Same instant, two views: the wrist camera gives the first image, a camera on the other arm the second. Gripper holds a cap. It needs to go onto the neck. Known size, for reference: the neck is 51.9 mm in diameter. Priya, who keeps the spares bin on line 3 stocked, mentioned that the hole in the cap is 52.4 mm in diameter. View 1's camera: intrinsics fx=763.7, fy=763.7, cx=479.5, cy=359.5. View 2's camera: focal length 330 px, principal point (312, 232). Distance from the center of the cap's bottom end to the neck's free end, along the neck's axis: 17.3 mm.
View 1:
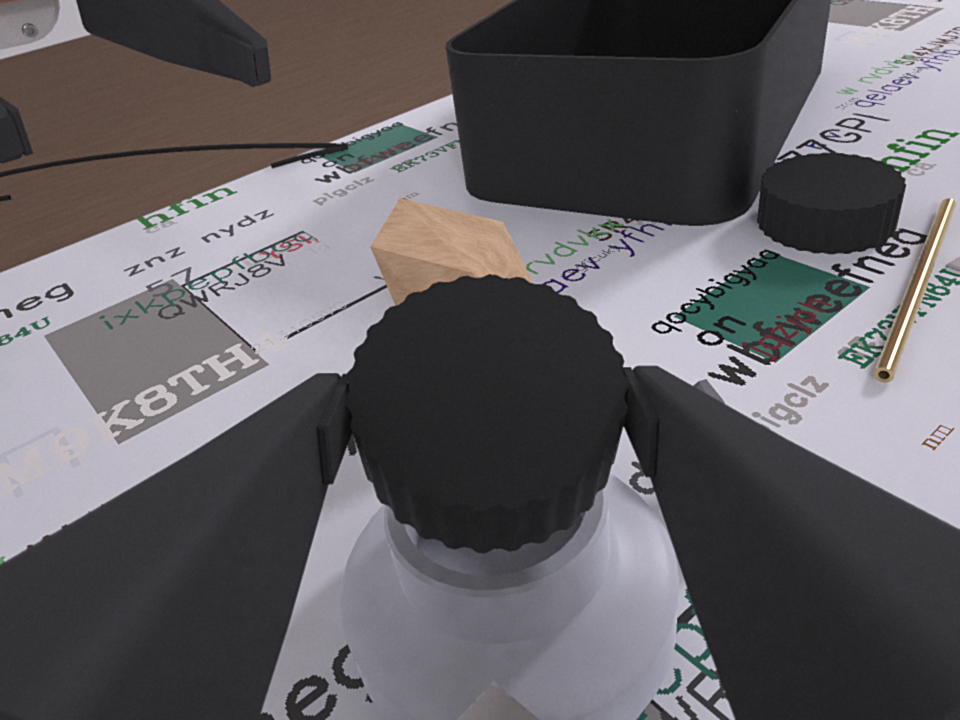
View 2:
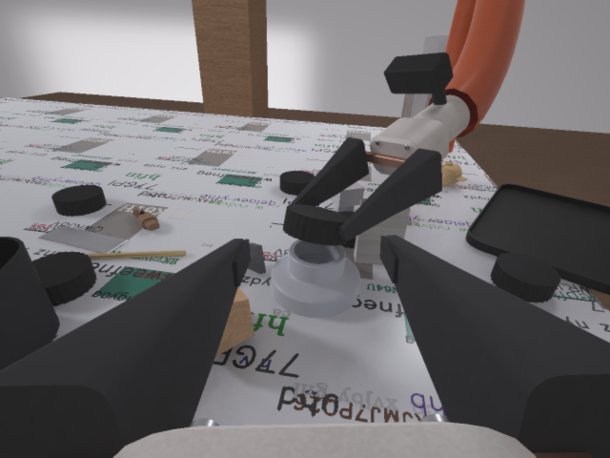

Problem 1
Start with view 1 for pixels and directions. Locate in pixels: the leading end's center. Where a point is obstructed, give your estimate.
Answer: (487, 430)
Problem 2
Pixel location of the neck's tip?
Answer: (494, 498)
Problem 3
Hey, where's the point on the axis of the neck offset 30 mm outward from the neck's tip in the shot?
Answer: (477, 399)
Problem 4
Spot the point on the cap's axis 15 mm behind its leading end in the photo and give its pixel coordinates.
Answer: (486, 393)
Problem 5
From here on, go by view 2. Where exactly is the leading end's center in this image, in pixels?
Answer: (314, 234)
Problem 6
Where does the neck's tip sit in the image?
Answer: (317, 250)
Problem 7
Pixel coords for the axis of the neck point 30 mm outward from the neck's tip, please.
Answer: (319, 221)
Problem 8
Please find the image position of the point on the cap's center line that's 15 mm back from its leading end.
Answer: (317, 218)
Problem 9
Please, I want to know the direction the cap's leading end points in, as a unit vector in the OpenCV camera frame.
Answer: [-0.20, 0.95, 0.24]
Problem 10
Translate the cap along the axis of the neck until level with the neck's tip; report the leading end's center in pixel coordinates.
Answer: (313, 251)
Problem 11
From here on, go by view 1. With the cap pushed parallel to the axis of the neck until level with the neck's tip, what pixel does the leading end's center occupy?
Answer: (496, 485)
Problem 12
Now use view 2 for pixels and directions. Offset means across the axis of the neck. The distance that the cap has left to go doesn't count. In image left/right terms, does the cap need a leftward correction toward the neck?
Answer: No
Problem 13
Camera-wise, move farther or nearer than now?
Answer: Farther
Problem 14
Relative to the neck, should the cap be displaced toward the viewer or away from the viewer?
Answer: Away from the viewer
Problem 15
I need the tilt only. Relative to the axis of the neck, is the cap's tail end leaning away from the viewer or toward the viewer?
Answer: away
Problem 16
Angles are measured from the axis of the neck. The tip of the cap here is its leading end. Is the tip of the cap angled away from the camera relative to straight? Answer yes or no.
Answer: no
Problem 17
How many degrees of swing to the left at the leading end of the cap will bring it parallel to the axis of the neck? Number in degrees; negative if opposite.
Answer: -8.3
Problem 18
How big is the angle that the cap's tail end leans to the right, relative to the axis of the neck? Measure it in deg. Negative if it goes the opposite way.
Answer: 8.3
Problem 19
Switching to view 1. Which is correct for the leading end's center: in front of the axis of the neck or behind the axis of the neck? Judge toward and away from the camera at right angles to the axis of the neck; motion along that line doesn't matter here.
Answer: behind
